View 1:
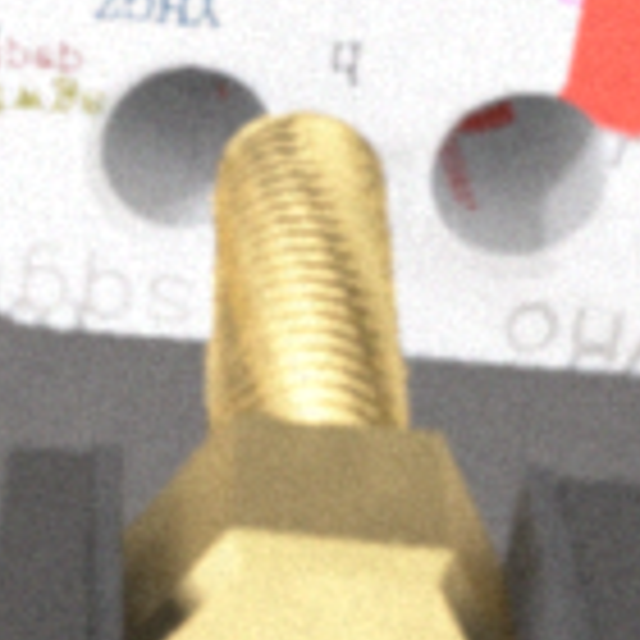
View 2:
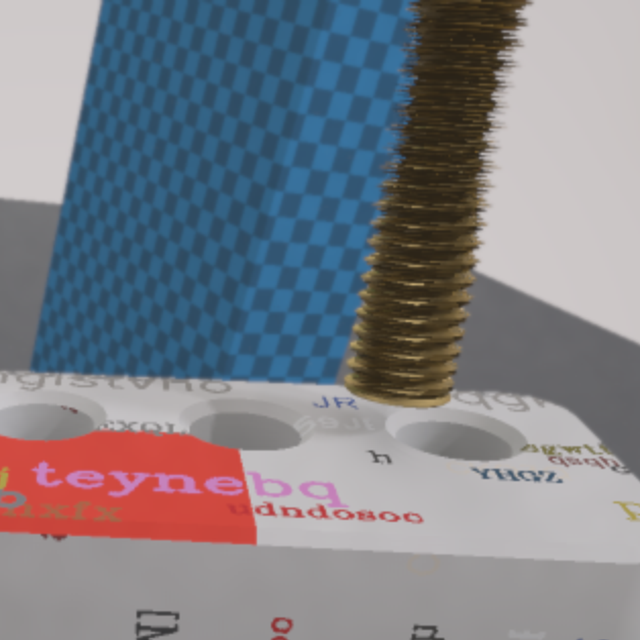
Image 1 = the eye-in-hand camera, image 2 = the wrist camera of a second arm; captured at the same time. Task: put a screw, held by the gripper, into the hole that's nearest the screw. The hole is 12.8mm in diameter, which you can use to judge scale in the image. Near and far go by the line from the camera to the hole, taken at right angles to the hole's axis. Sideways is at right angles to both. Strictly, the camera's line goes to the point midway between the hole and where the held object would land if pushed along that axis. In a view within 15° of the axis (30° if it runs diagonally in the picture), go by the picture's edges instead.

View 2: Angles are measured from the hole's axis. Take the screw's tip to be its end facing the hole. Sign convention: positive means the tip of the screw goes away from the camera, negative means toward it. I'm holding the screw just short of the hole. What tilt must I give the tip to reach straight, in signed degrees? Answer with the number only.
6

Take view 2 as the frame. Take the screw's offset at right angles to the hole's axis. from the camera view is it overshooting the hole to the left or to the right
to the left

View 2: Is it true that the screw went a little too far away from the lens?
No
